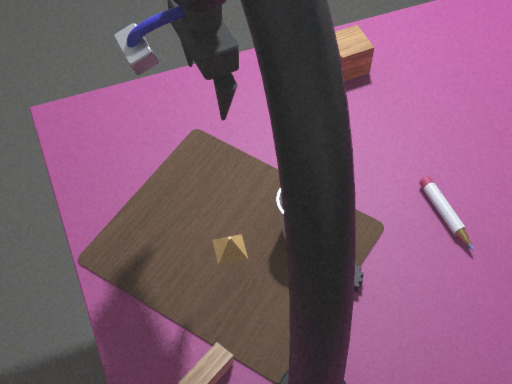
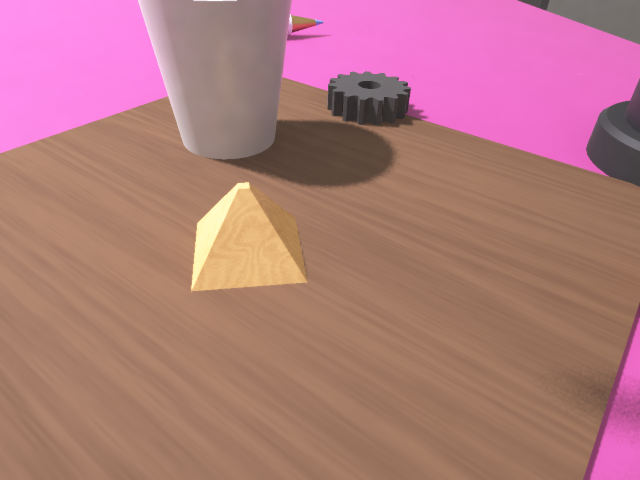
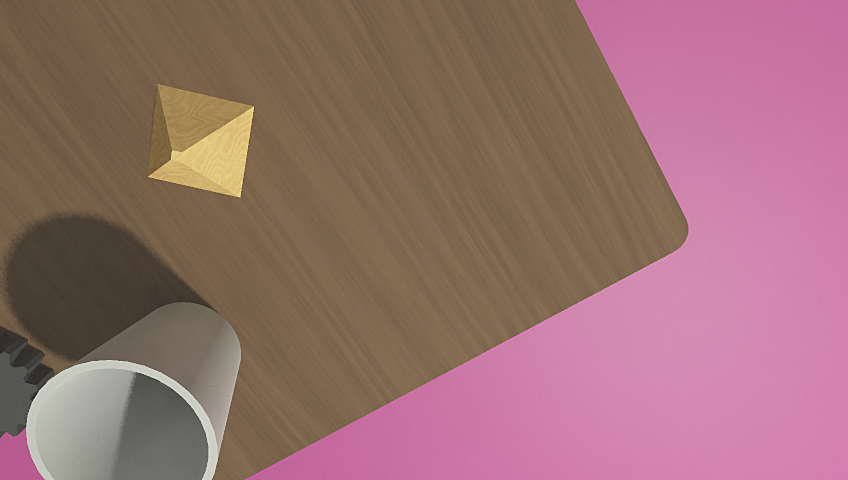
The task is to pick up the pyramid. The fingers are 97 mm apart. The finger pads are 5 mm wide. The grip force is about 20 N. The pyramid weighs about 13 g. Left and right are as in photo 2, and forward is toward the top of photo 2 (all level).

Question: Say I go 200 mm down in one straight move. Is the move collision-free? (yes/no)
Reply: yes
